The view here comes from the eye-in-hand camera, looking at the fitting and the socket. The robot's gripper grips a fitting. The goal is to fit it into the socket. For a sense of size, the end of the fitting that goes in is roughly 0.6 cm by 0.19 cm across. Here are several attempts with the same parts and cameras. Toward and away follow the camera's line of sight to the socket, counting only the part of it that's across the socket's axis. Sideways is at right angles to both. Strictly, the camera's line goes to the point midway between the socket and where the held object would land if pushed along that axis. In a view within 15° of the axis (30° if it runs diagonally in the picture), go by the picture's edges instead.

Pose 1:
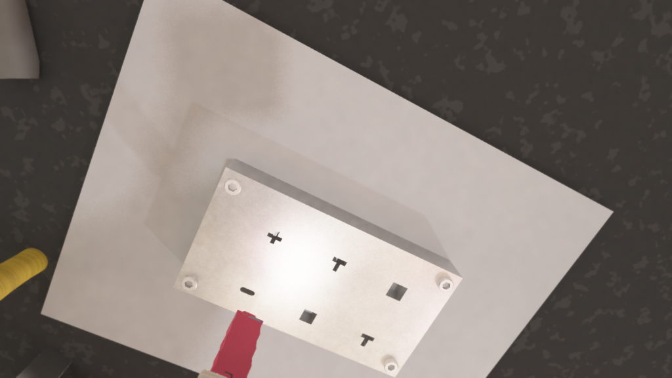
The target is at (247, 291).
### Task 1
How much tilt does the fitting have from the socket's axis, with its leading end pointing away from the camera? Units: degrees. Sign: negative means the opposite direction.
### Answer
+6

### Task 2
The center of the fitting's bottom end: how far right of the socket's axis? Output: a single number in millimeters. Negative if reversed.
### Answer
+3.7

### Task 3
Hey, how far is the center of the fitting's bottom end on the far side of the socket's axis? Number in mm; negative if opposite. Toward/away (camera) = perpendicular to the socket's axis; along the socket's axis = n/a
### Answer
+1.8

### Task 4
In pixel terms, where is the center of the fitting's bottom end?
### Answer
(249, 315)

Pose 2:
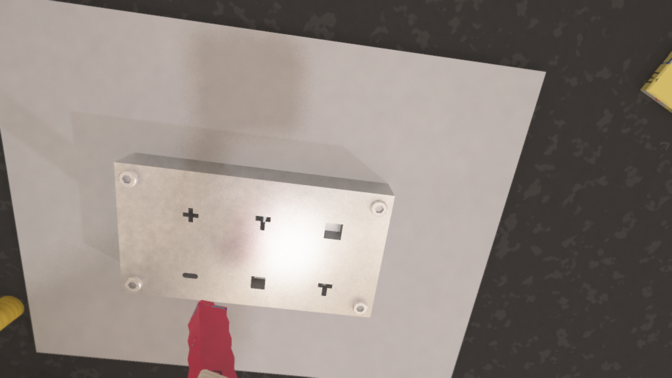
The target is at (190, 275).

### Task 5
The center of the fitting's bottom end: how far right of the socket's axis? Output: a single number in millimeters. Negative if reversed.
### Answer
+10.9

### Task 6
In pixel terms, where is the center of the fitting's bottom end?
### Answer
(206, 303)

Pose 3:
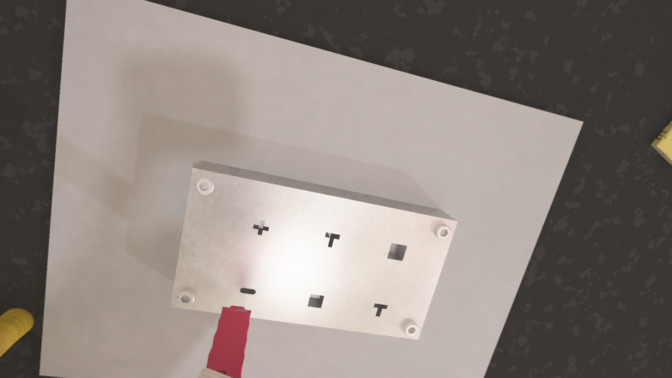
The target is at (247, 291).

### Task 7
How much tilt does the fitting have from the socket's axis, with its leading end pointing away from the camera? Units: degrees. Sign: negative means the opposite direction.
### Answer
0

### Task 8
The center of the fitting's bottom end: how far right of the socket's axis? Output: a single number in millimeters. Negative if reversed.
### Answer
-2.7

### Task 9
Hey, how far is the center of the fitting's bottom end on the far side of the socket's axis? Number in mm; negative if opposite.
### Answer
+4.1

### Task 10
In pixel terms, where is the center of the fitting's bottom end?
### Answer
(237, 308)

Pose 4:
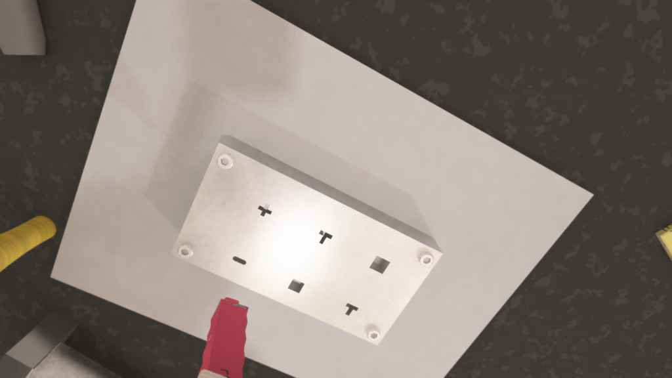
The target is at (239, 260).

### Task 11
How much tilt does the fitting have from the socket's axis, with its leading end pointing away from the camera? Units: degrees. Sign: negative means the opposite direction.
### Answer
+5

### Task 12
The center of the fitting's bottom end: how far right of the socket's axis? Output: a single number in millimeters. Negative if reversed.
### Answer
+4.0

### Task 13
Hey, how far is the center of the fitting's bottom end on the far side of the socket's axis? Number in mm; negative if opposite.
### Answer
+1.1

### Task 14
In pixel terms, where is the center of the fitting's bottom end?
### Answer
(231, 300)

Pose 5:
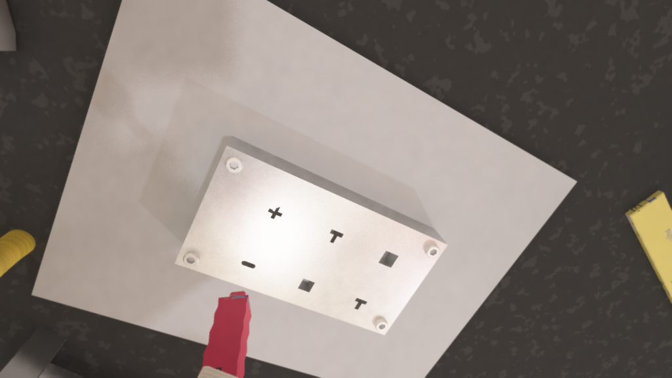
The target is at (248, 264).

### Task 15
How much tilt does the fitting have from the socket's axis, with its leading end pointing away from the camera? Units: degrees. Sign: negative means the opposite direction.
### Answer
0

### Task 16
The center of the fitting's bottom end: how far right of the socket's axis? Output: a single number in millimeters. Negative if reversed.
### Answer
-2.1

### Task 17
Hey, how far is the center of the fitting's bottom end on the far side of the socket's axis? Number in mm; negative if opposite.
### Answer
-0.5

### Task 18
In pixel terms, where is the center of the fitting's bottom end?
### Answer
(237, 293)

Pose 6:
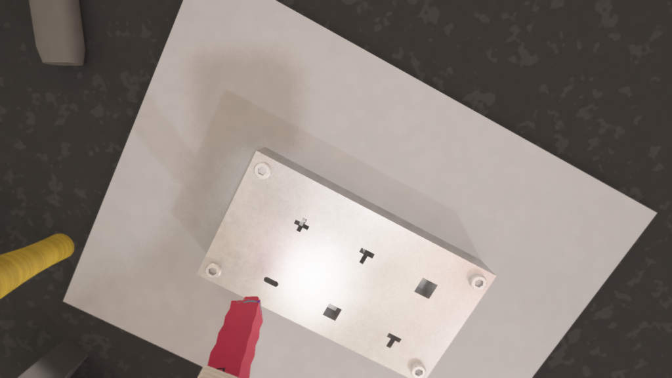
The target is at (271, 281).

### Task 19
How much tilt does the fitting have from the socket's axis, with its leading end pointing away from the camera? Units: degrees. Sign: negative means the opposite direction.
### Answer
-5

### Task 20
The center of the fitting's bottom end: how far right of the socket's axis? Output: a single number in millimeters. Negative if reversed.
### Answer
-4.4

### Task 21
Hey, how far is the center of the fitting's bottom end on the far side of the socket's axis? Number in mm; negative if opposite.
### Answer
+4.5

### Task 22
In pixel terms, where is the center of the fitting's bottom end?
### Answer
(251, 298)

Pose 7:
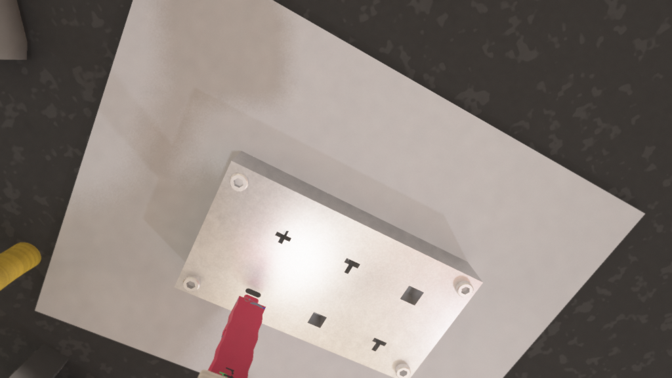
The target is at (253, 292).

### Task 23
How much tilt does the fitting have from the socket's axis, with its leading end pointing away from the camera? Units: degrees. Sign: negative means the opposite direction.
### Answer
0

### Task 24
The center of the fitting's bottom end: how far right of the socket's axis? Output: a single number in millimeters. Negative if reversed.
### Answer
0.0

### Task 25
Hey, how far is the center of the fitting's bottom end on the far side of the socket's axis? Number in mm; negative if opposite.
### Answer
0.0

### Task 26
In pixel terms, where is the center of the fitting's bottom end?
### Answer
(251, 298)

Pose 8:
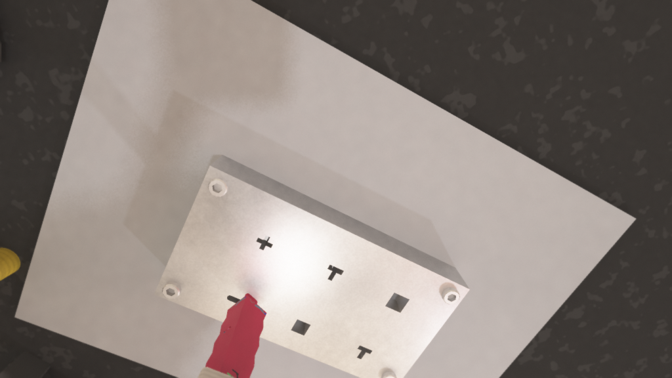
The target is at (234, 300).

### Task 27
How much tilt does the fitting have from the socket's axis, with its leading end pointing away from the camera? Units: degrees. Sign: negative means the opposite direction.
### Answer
0

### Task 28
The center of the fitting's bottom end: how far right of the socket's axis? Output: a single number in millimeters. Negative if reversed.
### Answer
+5.8

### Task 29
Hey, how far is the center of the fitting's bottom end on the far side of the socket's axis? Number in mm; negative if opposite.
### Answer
-3.0

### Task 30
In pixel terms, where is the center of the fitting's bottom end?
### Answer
(251, 298)
